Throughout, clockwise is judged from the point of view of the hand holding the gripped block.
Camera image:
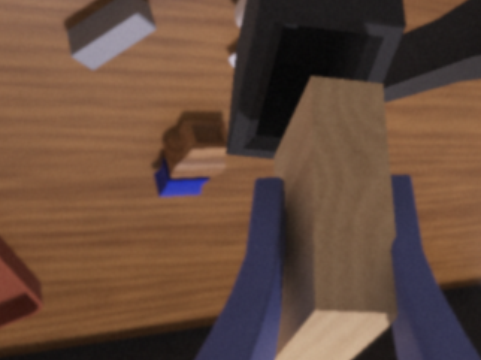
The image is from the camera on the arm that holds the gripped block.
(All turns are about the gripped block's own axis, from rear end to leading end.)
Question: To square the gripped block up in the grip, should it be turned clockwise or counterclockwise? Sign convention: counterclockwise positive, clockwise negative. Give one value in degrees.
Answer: 15
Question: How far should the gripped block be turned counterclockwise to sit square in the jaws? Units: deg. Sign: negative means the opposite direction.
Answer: 15
